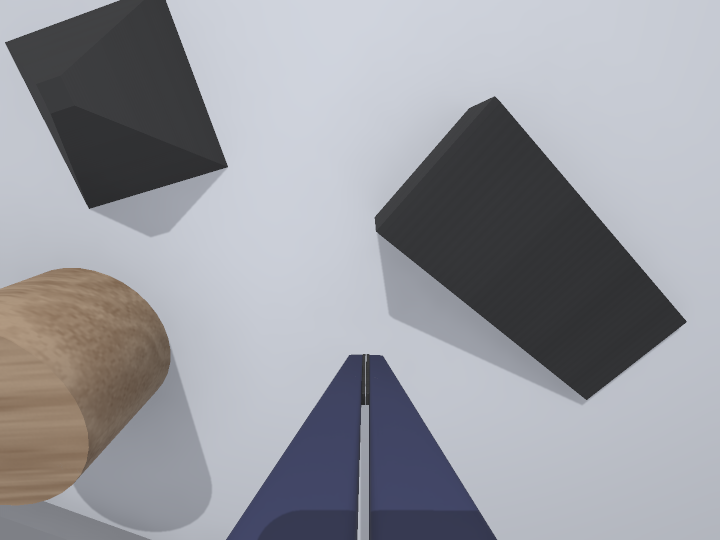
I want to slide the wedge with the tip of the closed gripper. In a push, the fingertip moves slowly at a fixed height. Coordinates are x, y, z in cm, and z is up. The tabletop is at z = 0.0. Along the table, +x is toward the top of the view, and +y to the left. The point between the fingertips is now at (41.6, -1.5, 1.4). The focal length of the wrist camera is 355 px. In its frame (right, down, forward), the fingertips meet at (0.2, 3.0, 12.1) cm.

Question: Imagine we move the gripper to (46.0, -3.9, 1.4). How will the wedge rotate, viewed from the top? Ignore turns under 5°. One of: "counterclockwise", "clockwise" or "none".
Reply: clockwise

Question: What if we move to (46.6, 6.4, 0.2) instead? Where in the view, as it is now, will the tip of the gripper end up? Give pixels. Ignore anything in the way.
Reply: (133, 205)

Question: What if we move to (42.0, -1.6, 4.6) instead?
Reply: (369, 414)

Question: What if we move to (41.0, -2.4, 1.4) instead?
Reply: (391, 374)
